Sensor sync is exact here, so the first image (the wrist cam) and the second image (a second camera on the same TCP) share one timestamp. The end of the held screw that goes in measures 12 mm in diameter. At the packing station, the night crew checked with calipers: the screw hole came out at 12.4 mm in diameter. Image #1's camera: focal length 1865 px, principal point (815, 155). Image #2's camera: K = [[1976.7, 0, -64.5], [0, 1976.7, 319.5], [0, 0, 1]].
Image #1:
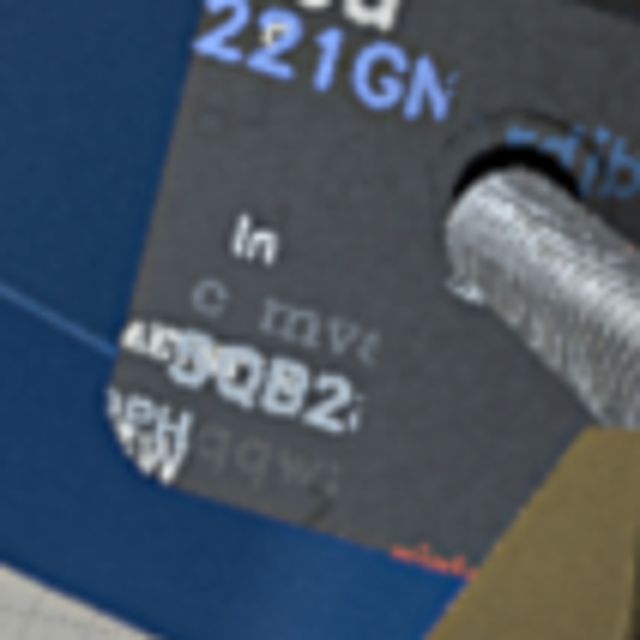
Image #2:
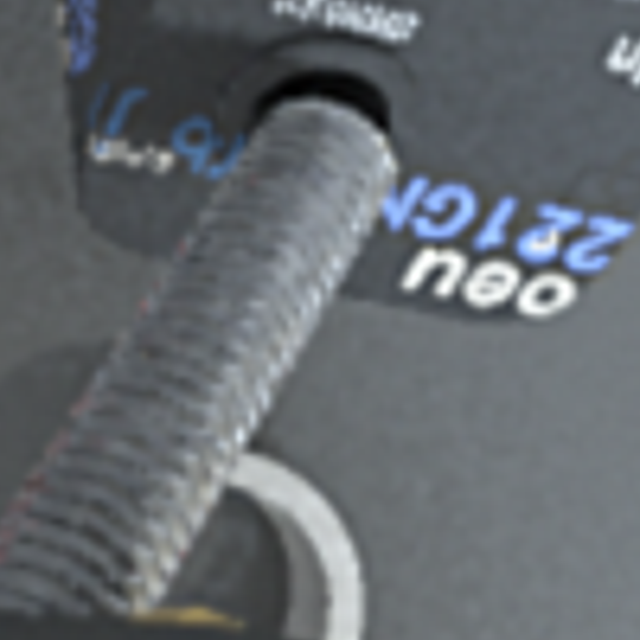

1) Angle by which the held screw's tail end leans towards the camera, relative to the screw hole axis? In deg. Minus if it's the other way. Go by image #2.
9
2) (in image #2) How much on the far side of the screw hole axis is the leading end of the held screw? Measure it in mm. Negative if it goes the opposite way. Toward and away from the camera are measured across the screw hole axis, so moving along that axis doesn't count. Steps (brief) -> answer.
Image #2: tip at (326, 156), screw hole at (316, 126)
Image #1: tip at (508, 230), screw hole at (517, 204)
Let g be the gap along the axis, d the offset away from image #2's camera, and s the offset to the right in image #2
s ≈ 0.2 mm
In image #2 it looks 2.6 mm out along the axis: 0.66 g + 0.75 d = 2.6
In image #1 it looks 2.5 mm out along the axis: 0.34 g - 0.62 d + 0.71 s = 2.5
Solving: g = 5.1 mm, d = -1.0 mm
Final answer: -1.0
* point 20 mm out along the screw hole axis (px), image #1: (473, 272)
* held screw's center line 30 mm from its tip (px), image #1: (629, 339)
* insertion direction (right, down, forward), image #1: [0.03, -0.26, 0.97]
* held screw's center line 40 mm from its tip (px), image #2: (122, 490)
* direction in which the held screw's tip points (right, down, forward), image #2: [0.48, -0.63, 0.62]
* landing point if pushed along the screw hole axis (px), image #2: (317, 116)
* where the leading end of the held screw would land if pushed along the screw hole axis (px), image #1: (518, 214)
